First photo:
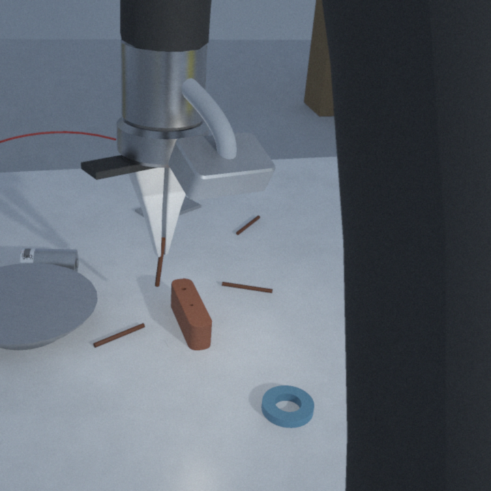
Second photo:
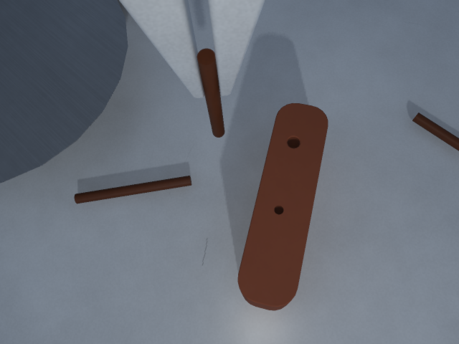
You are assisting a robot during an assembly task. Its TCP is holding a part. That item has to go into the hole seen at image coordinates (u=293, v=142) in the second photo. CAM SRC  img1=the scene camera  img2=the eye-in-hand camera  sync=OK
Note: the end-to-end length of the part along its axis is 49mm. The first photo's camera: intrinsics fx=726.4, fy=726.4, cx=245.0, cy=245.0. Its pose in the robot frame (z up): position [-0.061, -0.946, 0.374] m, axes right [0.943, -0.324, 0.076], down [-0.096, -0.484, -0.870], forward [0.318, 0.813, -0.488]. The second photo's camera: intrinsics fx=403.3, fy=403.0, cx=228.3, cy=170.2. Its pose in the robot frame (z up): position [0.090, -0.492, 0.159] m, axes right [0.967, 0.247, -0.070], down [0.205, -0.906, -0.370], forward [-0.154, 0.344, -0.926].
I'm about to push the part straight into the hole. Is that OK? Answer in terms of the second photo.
No. Swing the part's tail end 2 deg left and 7 deg to the far side, pivoting on its bottom. Move the part 26.5 mm right and 1.0 mm to the far side. Then slide it straight in.
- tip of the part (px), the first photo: (157, 285)
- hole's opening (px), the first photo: (183, 288)
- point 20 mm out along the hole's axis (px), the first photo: (184, 269)
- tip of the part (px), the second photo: (218, 131)
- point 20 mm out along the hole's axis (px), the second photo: (298, 114)
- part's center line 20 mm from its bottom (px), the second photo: (214, 108)
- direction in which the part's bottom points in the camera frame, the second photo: [0.03, 0.26, 0.97]
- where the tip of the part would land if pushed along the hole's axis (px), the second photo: (221, 145)
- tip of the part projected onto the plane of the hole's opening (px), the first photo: (156, 296)
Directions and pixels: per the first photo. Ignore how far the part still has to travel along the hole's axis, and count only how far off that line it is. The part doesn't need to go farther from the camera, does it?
Yes, it does.
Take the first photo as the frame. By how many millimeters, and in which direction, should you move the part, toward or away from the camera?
13.4 mm away from the camera
